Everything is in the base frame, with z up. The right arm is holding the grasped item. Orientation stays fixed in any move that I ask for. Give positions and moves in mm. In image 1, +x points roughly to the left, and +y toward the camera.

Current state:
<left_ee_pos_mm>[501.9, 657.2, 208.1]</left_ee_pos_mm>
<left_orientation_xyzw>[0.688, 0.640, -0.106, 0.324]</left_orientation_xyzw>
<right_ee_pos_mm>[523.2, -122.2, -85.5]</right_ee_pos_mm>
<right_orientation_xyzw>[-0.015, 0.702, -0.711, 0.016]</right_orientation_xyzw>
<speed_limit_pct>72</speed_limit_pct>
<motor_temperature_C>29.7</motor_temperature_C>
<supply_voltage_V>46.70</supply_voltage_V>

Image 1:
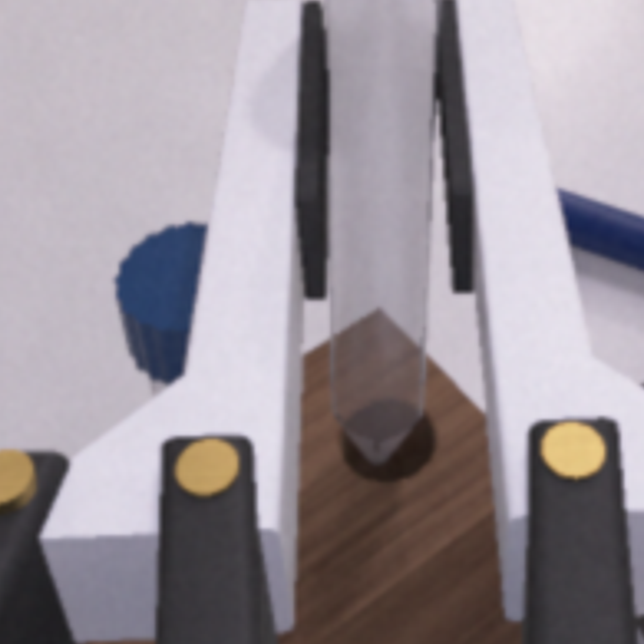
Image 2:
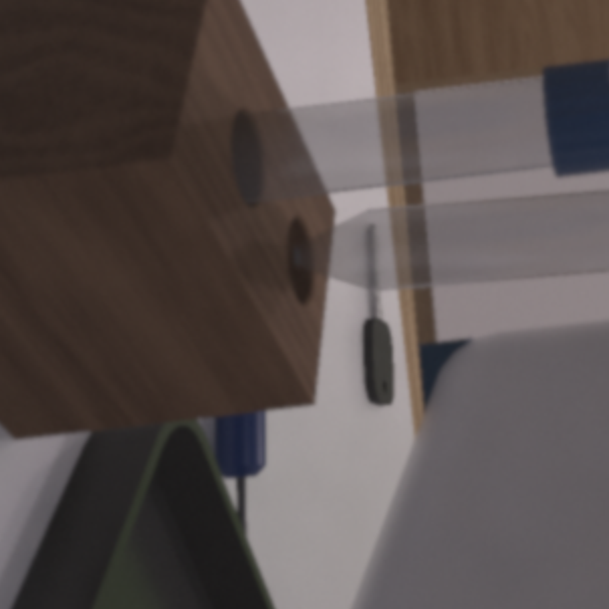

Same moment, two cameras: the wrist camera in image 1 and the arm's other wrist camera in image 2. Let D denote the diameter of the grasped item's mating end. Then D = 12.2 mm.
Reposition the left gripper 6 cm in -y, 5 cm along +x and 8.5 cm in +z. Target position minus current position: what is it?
[50.0, -60.0, 85.0]
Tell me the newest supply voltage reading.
46.70 V
